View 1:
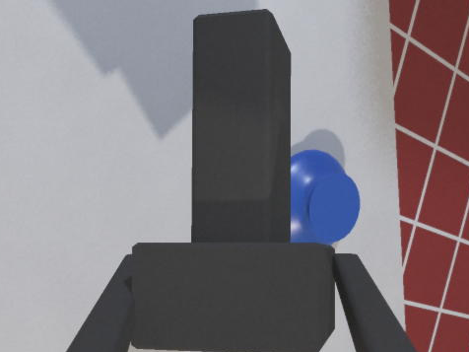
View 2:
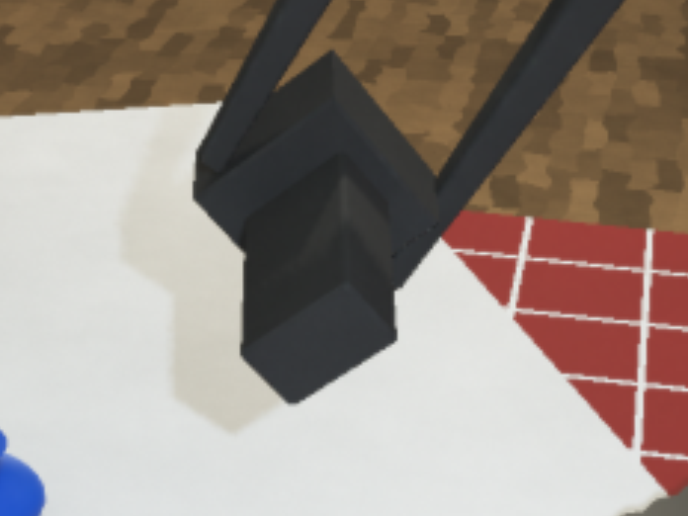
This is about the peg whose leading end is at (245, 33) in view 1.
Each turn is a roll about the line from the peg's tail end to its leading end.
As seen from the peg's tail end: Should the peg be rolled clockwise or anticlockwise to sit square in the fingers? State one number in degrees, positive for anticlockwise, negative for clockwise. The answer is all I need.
-14
